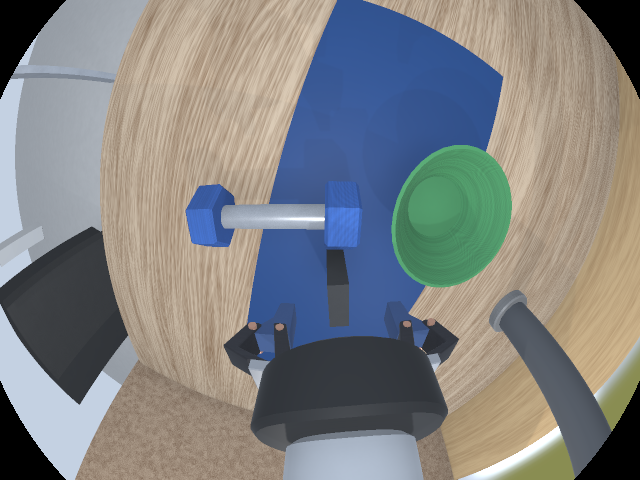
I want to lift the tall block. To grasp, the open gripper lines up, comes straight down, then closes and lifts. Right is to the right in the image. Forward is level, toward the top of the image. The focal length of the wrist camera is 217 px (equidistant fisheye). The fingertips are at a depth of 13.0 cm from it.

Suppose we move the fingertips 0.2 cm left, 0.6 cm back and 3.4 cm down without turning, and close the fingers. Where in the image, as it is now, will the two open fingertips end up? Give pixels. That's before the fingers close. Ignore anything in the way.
(299, 288) and (372, 288)

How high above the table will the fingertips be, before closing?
9.0 cm

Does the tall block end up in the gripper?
No.
